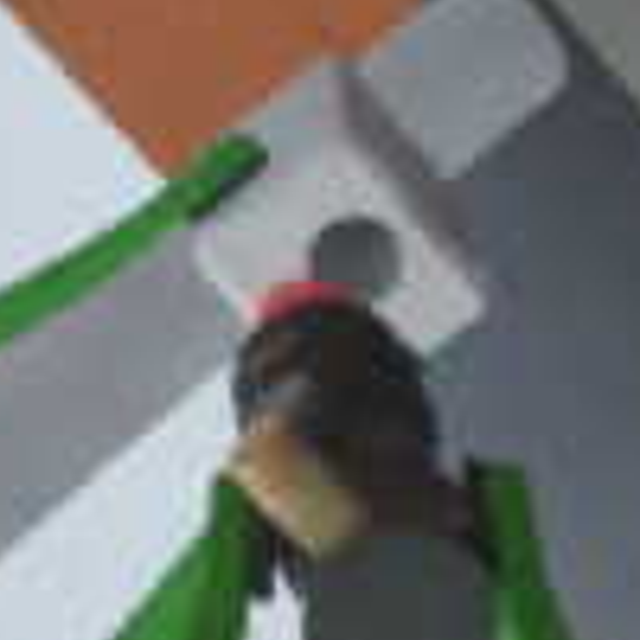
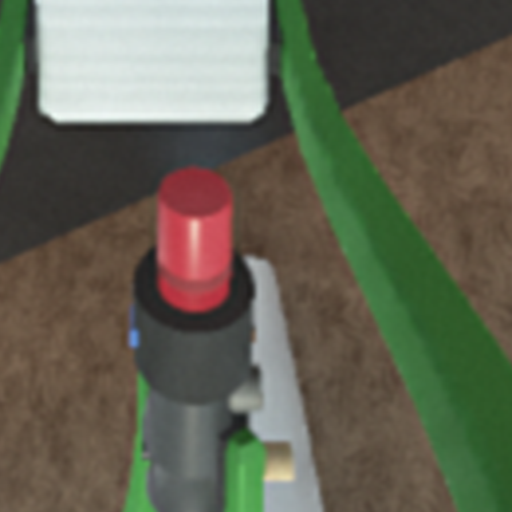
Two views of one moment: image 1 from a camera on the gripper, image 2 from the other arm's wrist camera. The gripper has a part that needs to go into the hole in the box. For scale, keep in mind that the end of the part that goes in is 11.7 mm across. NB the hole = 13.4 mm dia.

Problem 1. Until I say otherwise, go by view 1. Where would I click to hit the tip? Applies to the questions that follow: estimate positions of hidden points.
(300, 320)
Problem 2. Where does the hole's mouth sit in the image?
(357, 261)
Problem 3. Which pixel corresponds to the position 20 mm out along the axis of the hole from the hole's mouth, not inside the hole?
(368, 327)
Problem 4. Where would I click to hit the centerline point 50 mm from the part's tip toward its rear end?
(365, 515)
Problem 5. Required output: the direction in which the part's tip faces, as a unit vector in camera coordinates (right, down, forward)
[-0.13, -0.27, 0.95]
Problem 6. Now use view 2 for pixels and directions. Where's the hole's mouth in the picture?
(159, 67)
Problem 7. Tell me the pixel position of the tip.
(195, 192)
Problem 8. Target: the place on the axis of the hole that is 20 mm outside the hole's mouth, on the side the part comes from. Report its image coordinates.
(159, 175)
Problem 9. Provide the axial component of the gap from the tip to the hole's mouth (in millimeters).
19 mm
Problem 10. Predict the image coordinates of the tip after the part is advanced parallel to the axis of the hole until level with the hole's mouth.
(196, 87)
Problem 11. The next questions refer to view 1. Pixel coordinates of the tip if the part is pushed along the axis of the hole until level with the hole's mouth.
(295, 259)
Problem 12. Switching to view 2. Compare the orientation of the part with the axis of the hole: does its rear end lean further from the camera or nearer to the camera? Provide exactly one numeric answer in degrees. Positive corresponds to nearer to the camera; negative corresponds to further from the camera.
-6
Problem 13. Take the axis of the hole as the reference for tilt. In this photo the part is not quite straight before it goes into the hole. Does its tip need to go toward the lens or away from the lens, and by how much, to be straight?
Away from the lens, 6°
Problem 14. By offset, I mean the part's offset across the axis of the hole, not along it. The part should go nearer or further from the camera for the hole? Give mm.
Further, 6 mm.
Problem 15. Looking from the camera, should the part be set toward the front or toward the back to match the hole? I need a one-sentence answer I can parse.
It should be set toward the back.
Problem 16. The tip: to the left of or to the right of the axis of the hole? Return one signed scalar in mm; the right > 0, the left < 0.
6
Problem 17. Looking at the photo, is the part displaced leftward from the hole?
No
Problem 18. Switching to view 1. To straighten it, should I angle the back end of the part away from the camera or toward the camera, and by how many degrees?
Away from the camera, 4 degrees
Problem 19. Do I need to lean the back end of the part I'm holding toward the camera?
No.
